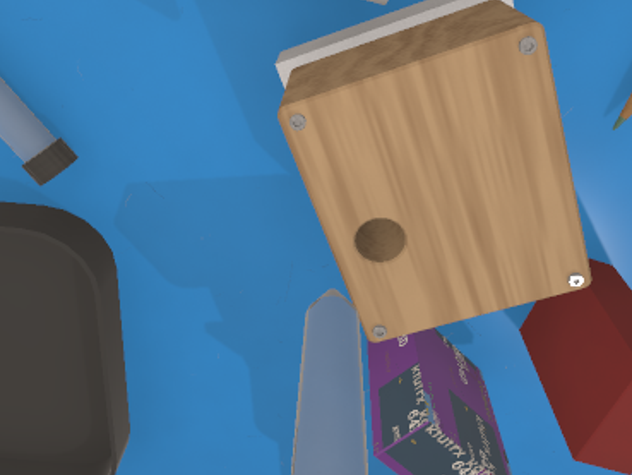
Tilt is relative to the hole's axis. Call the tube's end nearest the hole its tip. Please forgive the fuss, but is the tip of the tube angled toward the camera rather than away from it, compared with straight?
No

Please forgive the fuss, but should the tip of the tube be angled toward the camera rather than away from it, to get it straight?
Yes

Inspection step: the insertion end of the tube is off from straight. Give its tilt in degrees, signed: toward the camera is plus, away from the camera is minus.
-4°

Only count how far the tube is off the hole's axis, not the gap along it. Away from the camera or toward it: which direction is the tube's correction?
Toward the camera.

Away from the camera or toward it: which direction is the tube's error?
Away from the camera.

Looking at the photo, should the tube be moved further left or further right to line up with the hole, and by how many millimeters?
Further right, 16 mm

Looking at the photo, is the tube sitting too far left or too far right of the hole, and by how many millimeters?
Too far left, 16 mm

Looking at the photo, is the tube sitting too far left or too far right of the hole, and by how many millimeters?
Too far left, 16 mm
